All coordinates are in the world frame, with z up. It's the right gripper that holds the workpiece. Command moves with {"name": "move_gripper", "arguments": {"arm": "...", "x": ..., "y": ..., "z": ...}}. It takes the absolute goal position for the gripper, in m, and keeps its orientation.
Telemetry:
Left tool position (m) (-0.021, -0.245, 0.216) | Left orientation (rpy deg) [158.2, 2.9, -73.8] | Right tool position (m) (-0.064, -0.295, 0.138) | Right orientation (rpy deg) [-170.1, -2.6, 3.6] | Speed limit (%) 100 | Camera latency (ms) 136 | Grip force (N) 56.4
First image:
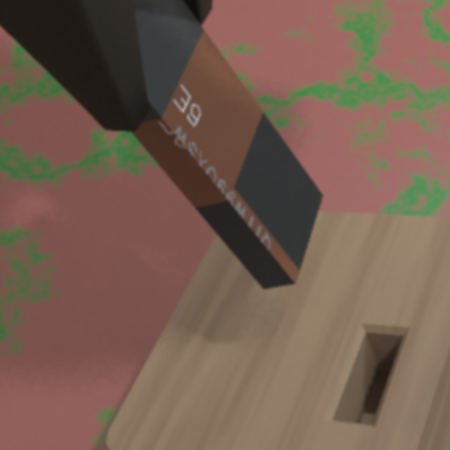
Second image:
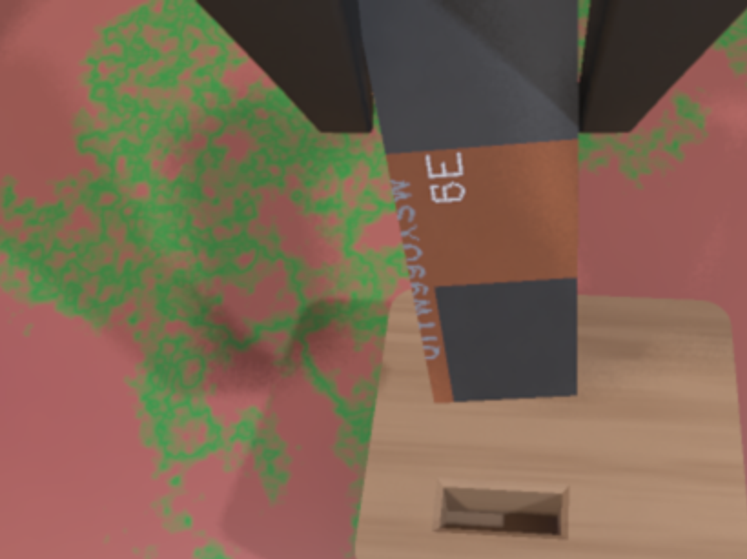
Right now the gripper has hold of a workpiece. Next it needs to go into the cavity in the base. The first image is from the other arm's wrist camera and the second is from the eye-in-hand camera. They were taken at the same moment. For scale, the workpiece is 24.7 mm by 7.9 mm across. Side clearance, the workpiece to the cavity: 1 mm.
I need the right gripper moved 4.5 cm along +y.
{"name": "move_gripper", "arguments": {"arm": "right", "x": -0.064, "y": -0.250, "z": 0.138}}

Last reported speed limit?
100%
